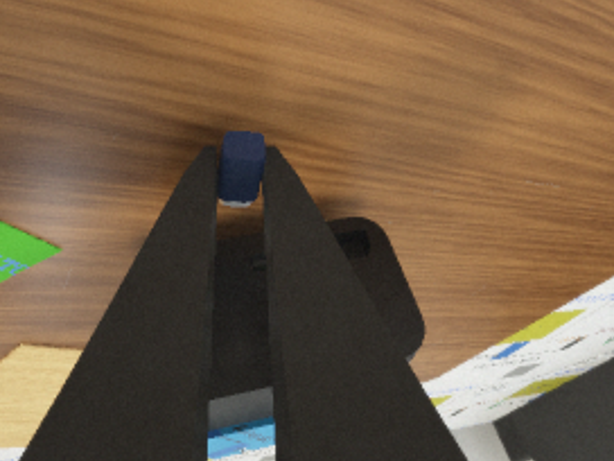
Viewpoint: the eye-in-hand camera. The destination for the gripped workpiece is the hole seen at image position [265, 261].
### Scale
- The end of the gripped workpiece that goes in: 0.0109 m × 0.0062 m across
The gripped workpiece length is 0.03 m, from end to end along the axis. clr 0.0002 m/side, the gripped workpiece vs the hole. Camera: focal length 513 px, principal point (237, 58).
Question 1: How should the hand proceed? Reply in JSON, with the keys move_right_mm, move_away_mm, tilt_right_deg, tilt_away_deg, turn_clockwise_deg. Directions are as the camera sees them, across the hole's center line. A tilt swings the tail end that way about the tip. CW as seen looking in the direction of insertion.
{"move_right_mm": 10.9, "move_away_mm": -9.5, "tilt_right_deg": -5, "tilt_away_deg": 2, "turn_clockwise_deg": -11}
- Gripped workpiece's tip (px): (235, 198)
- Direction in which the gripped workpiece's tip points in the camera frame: [-0.09, 0.71, 0.70]
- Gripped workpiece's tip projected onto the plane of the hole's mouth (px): (235, 234)
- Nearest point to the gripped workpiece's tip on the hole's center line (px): (268, 226)
